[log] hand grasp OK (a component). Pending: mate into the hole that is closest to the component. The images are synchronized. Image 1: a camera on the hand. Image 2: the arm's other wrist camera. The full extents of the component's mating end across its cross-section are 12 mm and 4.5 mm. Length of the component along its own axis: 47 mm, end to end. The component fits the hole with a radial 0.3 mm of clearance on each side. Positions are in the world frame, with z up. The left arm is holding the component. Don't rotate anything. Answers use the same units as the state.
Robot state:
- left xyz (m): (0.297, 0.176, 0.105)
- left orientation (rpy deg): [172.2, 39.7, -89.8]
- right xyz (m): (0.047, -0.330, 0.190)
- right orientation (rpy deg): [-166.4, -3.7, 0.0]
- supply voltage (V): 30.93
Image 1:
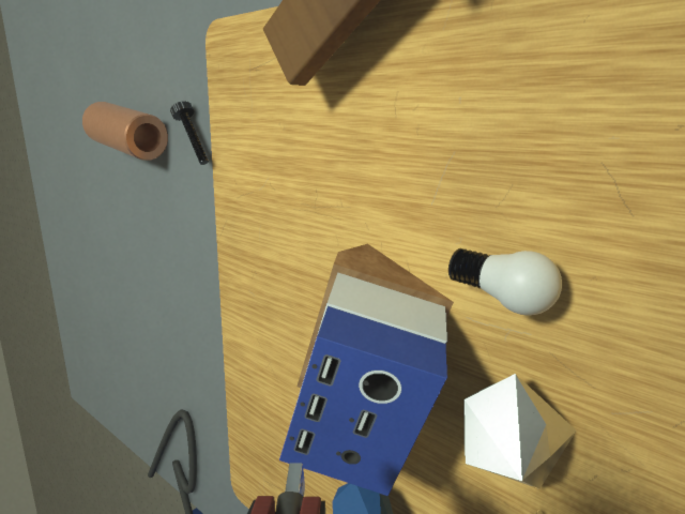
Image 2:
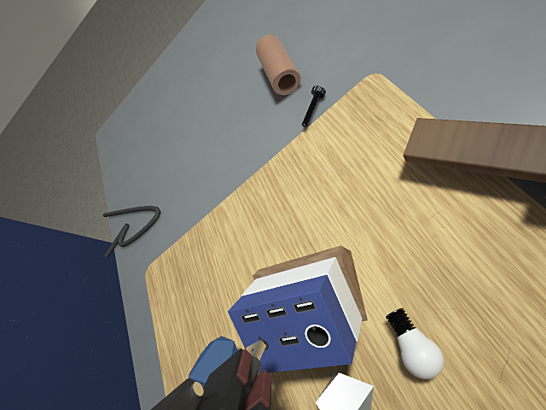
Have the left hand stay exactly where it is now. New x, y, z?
(0.297, 0.176, 0.105)
